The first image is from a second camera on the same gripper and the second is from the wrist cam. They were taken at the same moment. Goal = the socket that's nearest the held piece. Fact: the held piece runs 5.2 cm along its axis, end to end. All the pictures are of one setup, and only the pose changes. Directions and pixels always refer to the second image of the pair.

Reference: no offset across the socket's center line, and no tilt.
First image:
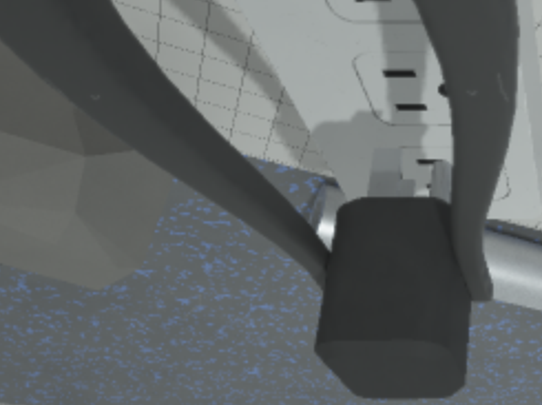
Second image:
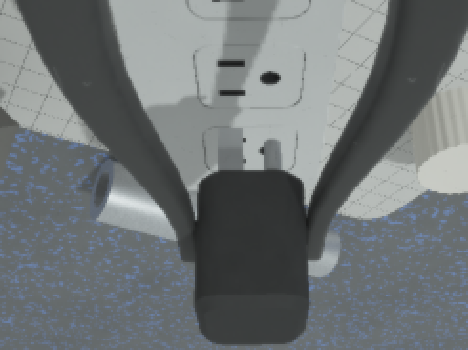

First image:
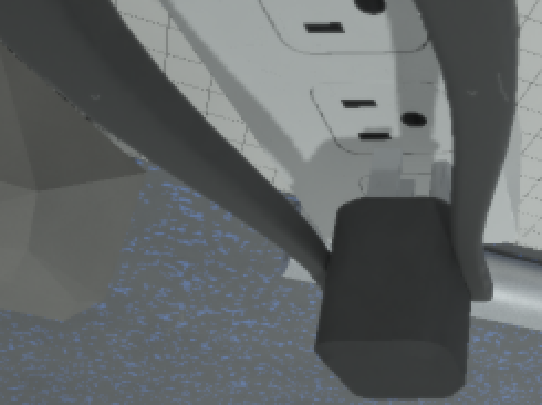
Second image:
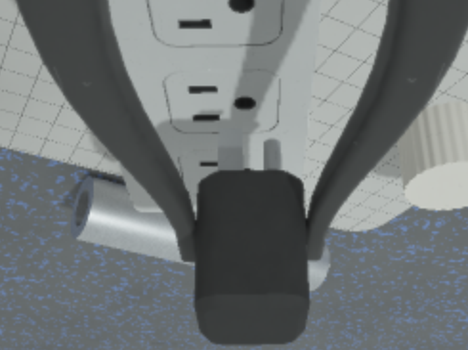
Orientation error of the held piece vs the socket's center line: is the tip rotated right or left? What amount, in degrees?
0°
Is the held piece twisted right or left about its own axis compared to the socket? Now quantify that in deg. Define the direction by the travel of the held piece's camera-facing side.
0°
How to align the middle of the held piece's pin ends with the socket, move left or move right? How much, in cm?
left, 0.7 cm
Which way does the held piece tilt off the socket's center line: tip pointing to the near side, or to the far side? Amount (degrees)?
far side, 1°
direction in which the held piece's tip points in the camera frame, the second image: [-0.01, -0.89, 0.45]
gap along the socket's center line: 1.1 cm

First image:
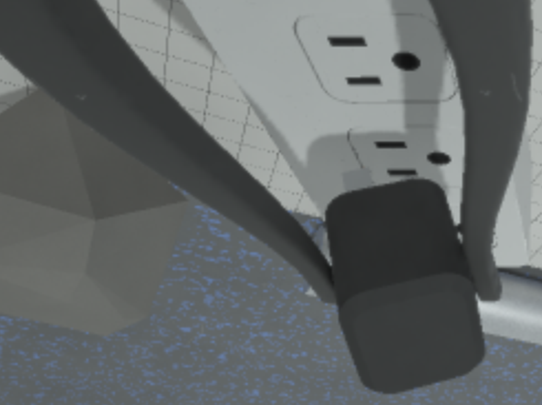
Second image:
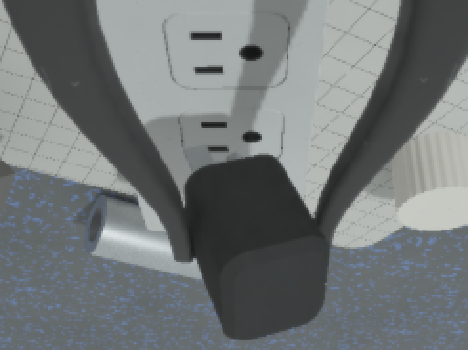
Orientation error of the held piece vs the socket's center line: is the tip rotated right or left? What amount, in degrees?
left, 18°
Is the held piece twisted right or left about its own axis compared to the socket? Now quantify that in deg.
right, 3°
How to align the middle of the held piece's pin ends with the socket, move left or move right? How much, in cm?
right, 0.5 cm
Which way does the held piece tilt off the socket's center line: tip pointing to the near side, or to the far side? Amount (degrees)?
far side, 19°
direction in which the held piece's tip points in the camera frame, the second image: [-0.33, -0.67, 0.67]
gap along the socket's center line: 1.4 cm

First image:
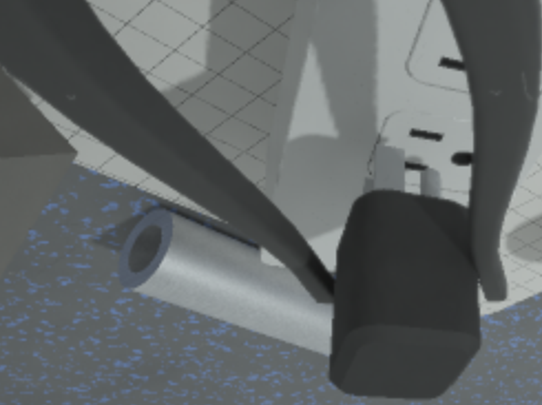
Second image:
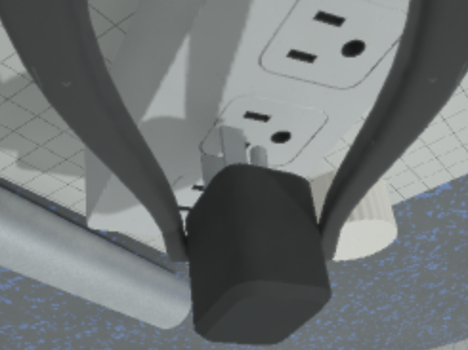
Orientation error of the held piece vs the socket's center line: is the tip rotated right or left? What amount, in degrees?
right, 1°
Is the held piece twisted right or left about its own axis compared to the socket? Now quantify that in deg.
0°
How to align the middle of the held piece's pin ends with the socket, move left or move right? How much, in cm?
right, 0.7 cm
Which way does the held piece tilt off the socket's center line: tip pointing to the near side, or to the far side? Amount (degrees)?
far side, 2°
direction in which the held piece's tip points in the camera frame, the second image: [-0.12, -0.86, 0.50]
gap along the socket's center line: 0.5 cm

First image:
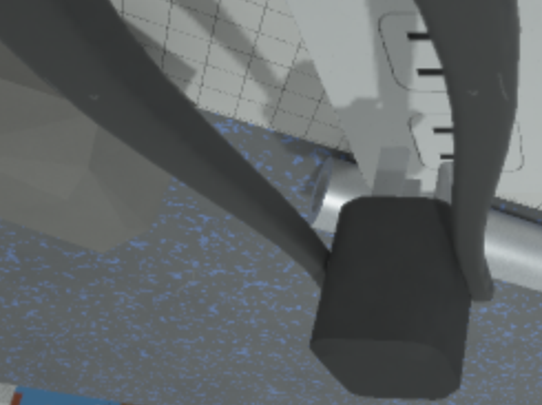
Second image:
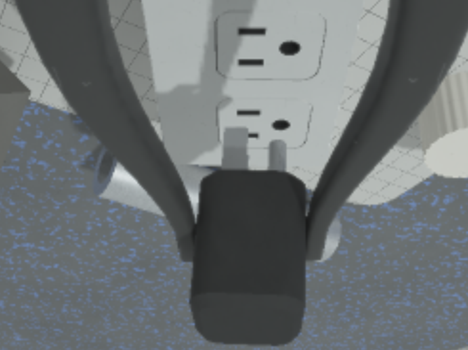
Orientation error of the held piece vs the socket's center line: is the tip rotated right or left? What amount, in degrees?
right, 2°
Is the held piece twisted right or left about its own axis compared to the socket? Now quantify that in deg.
left, 2°
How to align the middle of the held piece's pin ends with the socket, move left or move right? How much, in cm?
right, 0.4 cm
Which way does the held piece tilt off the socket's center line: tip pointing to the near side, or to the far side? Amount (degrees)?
0°
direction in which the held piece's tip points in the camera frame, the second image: [0.04, -0.89, 0.45]
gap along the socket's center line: 3.0 cm
